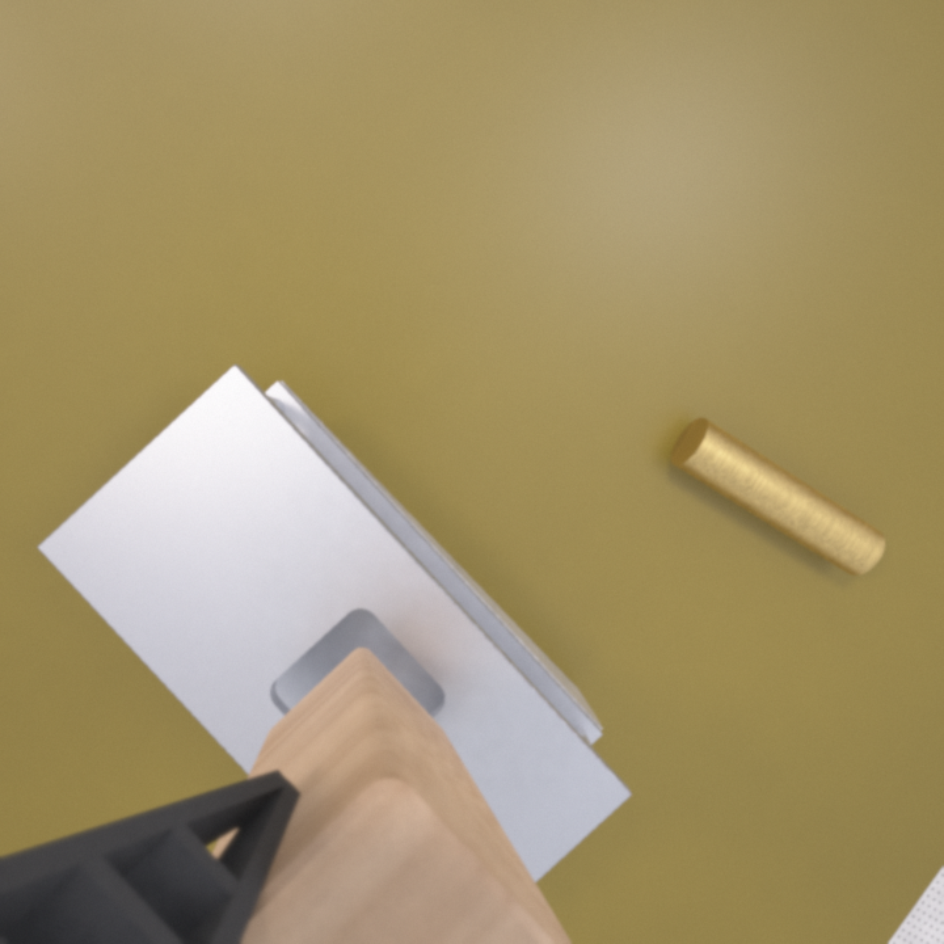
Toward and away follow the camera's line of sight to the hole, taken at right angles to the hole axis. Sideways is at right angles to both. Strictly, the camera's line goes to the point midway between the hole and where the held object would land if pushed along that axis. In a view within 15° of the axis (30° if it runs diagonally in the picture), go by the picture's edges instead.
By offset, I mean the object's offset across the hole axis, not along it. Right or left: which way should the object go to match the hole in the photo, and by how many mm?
Left, 4.0 mm
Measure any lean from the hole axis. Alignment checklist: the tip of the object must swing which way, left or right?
right
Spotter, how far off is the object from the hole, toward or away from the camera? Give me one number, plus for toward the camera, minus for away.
-2.5 mm
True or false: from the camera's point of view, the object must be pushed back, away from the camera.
False
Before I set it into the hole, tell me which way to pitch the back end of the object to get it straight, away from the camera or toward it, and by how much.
Away from the camera by 10°
